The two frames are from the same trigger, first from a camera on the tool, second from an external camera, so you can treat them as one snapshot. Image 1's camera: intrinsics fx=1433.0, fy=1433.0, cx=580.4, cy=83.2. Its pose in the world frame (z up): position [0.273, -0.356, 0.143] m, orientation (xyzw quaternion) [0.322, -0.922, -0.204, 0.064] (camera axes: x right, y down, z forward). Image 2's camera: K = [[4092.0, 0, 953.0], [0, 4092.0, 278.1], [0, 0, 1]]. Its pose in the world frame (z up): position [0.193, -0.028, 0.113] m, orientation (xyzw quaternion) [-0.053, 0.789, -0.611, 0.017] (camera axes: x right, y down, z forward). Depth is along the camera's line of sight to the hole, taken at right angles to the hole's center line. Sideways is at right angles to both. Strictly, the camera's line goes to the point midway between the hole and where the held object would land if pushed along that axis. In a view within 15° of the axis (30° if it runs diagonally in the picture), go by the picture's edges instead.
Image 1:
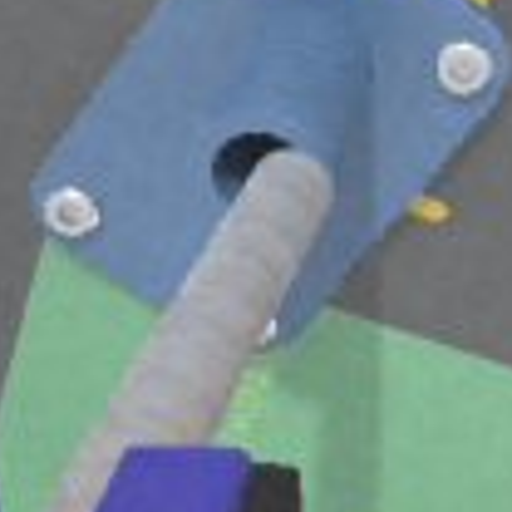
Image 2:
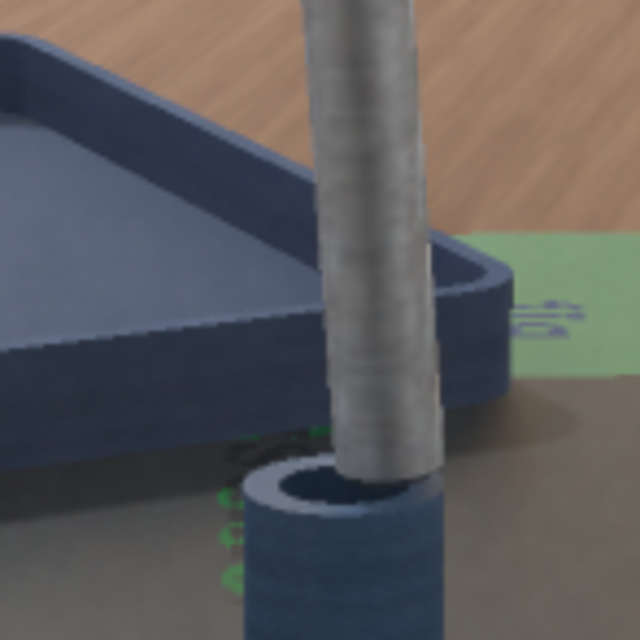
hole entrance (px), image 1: (260, 175)
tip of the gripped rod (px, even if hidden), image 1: (295, 181)
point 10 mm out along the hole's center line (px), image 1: (234, 231)
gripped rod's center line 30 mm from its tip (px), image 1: (183, 380)
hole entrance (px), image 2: (344, 484)
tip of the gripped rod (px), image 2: (390, 474)
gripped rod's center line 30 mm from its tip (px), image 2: (360, 45)
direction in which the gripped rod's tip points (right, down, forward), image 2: [0.03, 0.96, 0.29]
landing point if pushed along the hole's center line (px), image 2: (390, 479)
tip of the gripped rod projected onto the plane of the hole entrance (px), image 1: (296, 179)
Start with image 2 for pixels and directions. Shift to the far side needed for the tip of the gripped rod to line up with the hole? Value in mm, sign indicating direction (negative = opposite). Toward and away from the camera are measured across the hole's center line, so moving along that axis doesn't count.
-1
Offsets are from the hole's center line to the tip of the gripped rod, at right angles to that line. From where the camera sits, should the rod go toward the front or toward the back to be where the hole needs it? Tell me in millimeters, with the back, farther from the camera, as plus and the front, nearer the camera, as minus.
-1 mm
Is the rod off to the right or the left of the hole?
It's off to the right.
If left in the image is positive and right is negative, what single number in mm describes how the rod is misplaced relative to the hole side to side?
-3 mm
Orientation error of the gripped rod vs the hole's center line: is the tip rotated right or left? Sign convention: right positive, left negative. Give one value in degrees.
4
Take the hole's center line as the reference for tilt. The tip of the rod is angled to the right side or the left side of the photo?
It is angled to the right side.
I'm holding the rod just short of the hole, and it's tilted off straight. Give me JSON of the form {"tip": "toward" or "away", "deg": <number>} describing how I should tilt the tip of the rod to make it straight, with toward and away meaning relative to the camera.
{"tip": "toward", "deg": 2}
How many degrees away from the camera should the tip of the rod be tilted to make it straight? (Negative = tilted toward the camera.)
-2°
